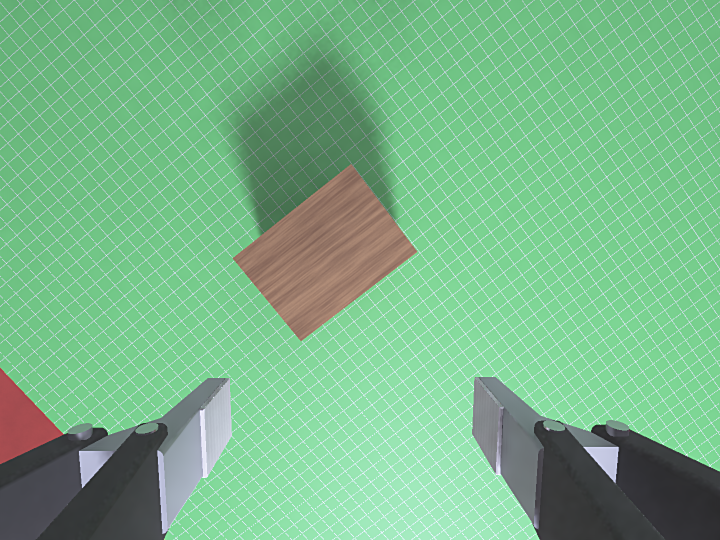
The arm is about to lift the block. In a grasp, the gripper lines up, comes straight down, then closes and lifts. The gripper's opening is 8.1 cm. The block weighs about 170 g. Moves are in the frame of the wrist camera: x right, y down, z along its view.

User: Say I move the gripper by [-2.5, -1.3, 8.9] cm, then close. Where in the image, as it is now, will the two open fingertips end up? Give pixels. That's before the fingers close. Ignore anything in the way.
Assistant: [244, 325] and [383, 325]

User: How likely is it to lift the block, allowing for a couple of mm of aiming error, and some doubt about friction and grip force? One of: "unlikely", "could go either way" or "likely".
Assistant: unlikely

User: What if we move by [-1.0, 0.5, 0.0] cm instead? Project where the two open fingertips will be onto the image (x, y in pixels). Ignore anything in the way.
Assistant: [201, 421] and [443, 420]

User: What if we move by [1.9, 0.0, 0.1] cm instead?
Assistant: [288, 406] and [528, 405]

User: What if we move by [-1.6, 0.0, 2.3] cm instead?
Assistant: [212, 384] and [415, 384]

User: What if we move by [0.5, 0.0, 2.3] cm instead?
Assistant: [265, 384] and [467, 383]
